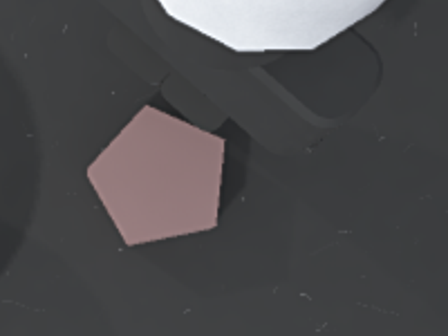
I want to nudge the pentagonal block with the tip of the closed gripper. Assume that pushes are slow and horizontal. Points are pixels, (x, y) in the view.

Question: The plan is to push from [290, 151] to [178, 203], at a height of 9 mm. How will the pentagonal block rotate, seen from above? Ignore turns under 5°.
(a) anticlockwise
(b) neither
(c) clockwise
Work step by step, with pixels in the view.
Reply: In the view, it goes mostly left.
The center of mass is at [158, 179].
The push's line passes below the center of mass.
Pushing left, below the center of mass, turns it clockwise.
Answer: c
